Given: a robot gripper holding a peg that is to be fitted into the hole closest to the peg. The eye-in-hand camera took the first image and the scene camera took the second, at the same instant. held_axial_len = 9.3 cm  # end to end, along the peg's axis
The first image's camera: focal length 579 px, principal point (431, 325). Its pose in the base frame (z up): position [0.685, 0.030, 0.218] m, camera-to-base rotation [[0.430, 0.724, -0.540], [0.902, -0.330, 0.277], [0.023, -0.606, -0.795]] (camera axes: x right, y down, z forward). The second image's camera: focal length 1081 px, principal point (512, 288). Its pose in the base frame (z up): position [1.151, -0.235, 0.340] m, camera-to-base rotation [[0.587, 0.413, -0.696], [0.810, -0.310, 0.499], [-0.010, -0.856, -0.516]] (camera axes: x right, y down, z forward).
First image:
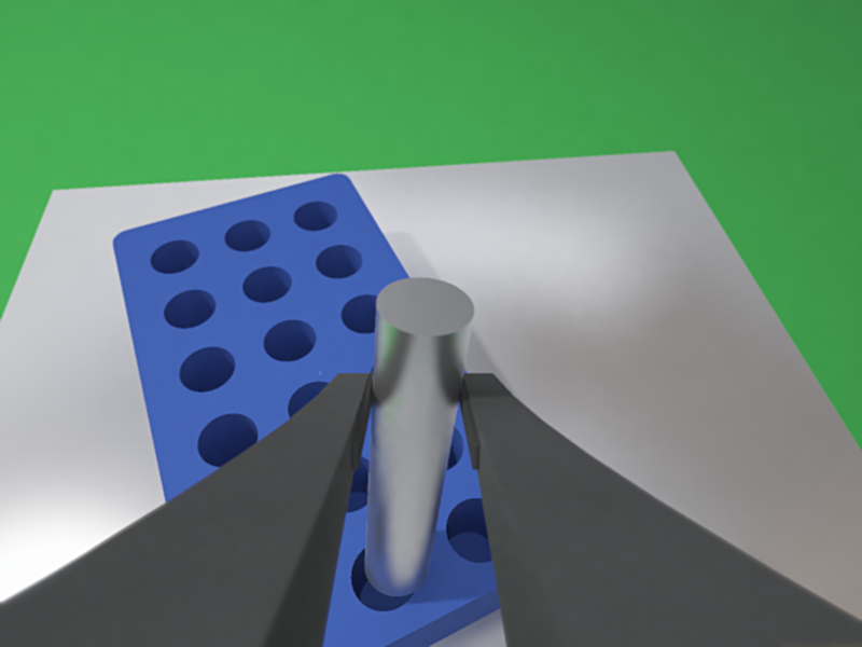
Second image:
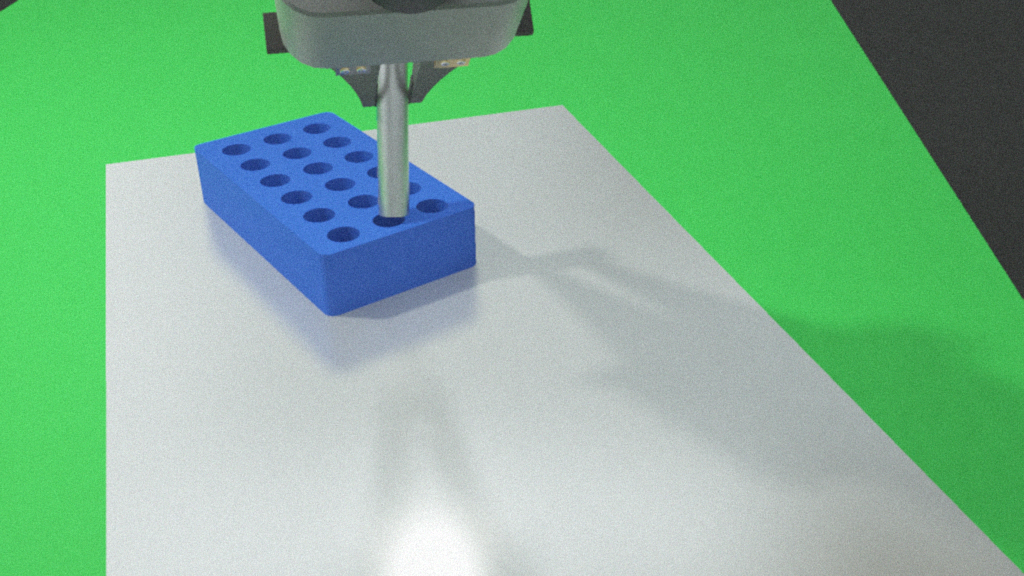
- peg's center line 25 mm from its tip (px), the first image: (402, 513)
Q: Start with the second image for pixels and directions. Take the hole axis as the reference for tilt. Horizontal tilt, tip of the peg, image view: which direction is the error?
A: Left
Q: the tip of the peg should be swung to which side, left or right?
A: right
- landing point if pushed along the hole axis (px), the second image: (394, 217)
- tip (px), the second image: (394, 213)
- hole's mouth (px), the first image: (384, 574)
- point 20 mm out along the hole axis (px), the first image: (381, 554)
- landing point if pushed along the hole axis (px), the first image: (397, 567)
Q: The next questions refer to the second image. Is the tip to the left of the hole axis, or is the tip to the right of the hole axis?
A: right
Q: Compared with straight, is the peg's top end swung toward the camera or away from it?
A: The top end is swung away from the camera.
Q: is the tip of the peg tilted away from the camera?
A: no
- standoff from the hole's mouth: 0.26 cm
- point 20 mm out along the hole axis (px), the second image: (386, 189)
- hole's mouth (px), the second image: (388, 219)
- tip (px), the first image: (397, 564)
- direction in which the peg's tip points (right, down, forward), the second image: [-0.02, 0.96, 0.28]
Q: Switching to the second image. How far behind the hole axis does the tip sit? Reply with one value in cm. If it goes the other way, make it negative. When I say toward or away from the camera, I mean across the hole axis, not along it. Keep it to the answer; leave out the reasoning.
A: 0.23
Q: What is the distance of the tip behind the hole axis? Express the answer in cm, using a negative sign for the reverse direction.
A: 0.23
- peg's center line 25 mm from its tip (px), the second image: (393, 172)
